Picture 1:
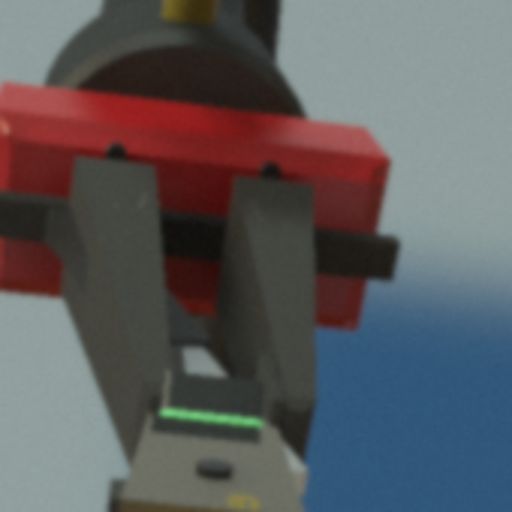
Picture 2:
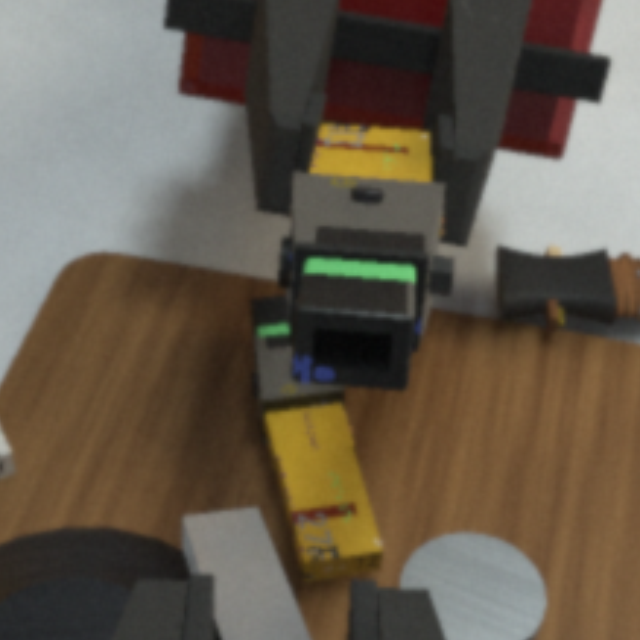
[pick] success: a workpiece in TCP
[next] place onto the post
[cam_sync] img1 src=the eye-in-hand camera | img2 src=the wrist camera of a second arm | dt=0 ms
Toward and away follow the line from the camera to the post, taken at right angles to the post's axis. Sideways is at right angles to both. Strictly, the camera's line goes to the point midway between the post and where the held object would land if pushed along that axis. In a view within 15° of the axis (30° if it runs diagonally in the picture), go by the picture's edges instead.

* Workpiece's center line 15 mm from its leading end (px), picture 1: (207,463)
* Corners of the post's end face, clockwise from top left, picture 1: (256,471), (307,470), (303,495), (251,497)

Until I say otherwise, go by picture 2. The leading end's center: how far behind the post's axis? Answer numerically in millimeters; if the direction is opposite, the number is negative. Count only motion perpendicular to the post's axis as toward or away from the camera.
-8.5

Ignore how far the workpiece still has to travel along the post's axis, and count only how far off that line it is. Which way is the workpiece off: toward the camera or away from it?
Toward the camera, 8.5 mm.
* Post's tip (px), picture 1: (279,483)
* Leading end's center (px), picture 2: (351,350)

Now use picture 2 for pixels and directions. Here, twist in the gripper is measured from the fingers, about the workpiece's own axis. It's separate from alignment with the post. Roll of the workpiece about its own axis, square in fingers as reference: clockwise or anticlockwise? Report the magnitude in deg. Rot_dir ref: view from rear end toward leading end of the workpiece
5.6° clockwise
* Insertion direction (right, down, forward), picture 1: [-0.31, -0.44, 0.84]

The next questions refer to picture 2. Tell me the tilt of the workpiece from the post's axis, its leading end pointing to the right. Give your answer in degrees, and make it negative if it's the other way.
-15.7

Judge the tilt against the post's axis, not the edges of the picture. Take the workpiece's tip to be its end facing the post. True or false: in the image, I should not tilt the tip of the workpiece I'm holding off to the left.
True

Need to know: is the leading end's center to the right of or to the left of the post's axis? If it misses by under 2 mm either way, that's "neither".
Right

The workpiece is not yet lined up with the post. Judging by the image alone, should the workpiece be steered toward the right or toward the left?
Toward the left
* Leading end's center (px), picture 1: (208,404)
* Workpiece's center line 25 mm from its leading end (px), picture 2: (360,269)
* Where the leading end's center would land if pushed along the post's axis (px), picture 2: (371,382)
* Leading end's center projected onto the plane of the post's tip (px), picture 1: (191,383)

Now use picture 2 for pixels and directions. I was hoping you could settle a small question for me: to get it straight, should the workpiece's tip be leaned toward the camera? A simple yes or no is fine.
No

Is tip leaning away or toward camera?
toward
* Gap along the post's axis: 6.9 mm
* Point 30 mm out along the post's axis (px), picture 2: (170,386)
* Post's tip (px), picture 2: (220,527)
